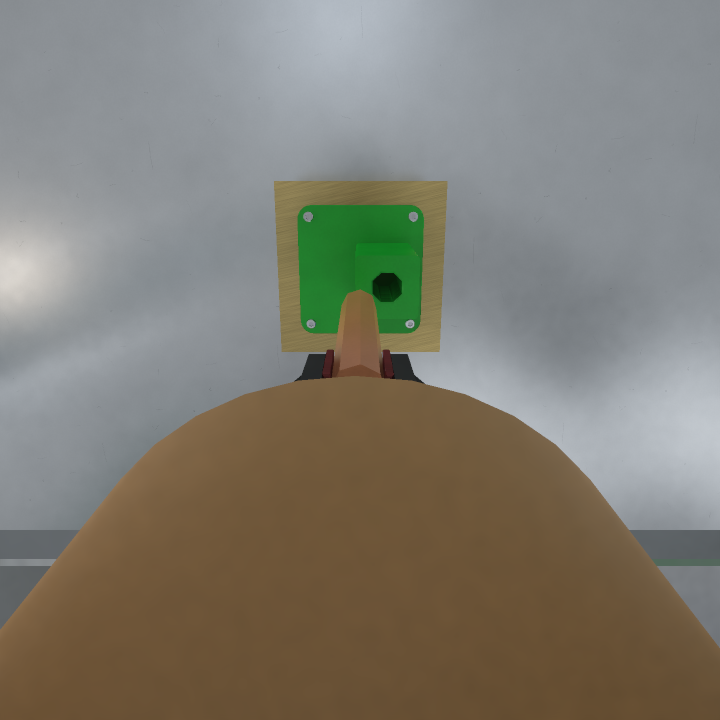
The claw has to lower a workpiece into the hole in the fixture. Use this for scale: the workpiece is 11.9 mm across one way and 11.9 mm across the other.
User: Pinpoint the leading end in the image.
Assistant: (358, 306)

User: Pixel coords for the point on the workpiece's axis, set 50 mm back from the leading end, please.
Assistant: (358, 343)

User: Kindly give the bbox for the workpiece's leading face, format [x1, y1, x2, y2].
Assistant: [342, 290, 375, 322]

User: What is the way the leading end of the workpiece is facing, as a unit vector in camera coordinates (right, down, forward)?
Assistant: [0.00, -0.31, 0.95]

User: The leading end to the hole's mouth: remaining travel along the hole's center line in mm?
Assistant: Can't tell exactly when looking along the axis: about 12 to 37 mm. A side view would help.

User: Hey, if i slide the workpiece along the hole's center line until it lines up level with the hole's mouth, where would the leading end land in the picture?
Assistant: (359, 292)

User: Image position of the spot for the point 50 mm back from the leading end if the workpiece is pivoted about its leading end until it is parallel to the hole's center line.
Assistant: (358, 343)

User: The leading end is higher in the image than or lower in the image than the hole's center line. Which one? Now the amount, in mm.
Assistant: Lower, 2 mm

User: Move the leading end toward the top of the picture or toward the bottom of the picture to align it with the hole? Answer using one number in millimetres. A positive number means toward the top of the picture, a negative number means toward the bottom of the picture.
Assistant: 2
